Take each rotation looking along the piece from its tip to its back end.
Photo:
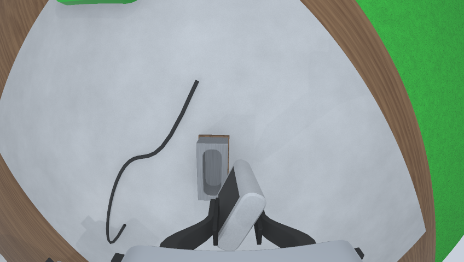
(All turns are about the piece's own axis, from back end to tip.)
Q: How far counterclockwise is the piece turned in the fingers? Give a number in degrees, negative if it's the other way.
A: 27
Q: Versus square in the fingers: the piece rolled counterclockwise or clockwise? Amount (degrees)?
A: 27° counterclockwise
